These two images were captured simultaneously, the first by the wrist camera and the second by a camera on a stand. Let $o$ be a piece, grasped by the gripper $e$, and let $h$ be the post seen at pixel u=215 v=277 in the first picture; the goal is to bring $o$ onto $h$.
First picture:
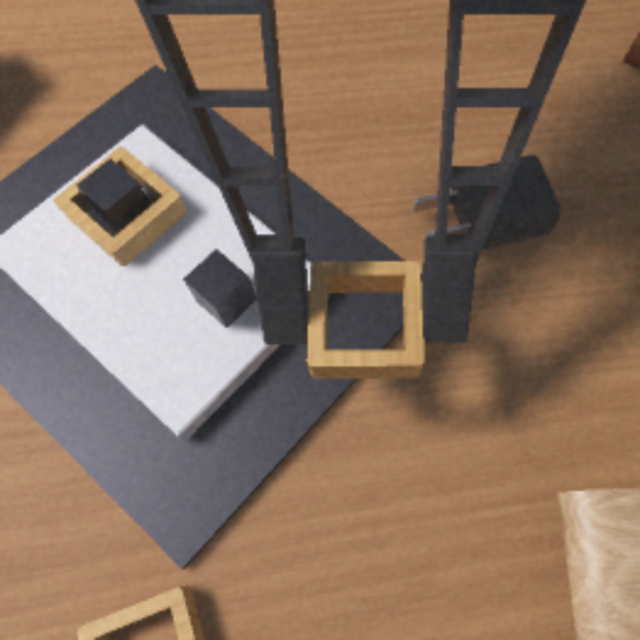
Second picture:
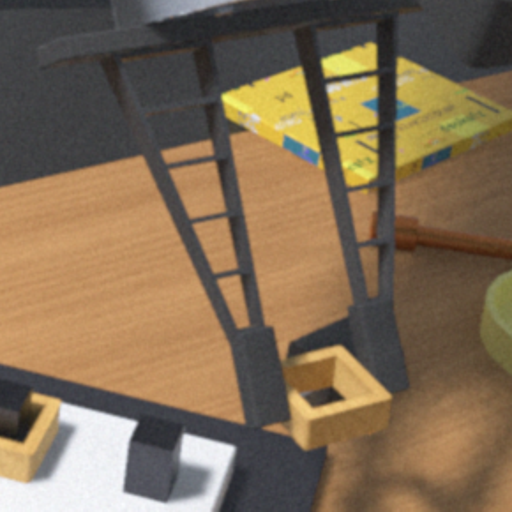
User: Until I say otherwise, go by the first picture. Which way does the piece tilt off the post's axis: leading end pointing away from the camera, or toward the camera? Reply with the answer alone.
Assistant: toward
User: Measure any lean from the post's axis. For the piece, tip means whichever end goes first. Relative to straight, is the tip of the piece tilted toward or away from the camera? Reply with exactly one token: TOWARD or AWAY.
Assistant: TOWARD
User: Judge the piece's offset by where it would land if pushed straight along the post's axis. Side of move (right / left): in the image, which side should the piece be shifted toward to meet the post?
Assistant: Left
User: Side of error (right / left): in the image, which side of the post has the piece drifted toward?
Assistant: Right
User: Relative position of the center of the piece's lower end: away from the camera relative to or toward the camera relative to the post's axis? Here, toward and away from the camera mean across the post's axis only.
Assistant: toward
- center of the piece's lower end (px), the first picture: (365, 327)
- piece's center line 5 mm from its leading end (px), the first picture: (365, 319)
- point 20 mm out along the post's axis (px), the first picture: (198, 242)
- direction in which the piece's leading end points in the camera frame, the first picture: [-0.01, 0.38, 0.92]
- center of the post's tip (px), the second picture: (157, 432)
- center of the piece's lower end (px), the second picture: (321, 412)
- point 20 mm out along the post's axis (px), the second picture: (165, 369)
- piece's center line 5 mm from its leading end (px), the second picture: (323, 396)
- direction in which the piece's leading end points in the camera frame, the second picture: [-0.06, 0.95, 0.32]
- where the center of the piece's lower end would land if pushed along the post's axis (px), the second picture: (316, 441)
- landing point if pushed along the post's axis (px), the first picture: (364, 339)
